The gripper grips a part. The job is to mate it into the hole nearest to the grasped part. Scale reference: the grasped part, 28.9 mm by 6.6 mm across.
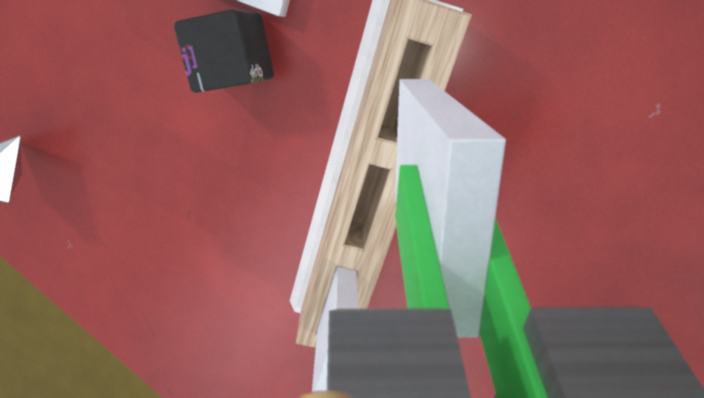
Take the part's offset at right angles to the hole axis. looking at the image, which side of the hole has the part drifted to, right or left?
left
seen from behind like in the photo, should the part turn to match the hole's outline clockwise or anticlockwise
clockwise
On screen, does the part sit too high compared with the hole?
No
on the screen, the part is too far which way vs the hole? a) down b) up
a
